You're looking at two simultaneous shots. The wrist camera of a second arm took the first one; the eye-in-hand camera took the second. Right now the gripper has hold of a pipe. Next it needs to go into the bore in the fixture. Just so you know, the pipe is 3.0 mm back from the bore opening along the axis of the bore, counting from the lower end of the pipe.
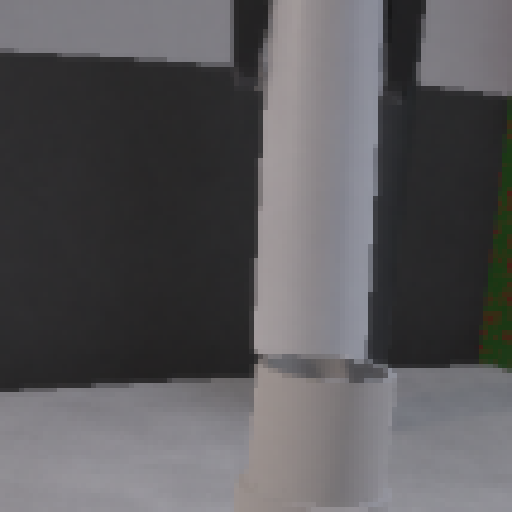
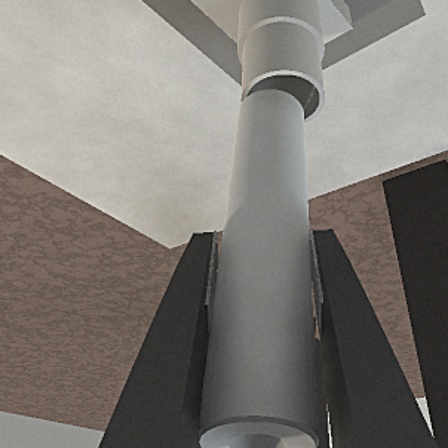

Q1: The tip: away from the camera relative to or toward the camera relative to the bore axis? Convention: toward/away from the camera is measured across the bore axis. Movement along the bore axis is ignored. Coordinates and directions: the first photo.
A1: toward
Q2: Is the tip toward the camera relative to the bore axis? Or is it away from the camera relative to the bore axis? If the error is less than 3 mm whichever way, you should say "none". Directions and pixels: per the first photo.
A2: toward
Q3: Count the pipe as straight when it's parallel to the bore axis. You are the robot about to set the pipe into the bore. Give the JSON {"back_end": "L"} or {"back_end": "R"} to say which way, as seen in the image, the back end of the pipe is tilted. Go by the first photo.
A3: {"back_end": "L"}
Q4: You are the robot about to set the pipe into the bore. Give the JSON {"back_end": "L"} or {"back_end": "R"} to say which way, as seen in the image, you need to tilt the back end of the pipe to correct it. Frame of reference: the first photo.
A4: {"back_end": "R"}
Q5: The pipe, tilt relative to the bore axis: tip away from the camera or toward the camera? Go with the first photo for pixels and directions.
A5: toward
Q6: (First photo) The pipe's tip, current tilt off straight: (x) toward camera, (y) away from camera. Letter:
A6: x
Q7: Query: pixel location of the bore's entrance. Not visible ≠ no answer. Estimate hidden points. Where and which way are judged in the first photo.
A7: (327, 367)
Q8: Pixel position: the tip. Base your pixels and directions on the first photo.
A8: (309, 354)
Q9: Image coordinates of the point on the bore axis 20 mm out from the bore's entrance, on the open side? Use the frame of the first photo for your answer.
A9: (338, 267)
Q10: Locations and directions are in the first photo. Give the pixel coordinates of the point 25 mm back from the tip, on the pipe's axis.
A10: (315, 225)
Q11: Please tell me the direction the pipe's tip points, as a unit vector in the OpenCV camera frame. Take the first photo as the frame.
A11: [-0.05, 0.98, 0.18]
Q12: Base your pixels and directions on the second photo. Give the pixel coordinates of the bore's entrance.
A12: (283, 100)
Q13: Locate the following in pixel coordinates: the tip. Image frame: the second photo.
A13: (270, 116)
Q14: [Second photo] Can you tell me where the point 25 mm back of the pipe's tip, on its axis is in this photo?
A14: (268, 169)
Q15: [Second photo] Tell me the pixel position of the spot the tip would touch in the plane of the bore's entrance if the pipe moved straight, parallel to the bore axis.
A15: (270, 109)
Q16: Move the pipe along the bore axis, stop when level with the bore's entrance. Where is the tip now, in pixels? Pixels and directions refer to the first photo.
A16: (307, 370)
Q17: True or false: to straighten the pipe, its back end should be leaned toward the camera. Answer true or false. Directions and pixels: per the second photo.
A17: false
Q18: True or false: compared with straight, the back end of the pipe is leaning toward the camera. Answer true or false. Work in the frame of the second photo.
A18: true
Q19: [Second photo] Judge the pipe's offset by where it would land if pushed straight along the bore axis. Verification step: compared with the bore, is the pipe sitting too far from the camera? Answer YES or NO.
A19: YES
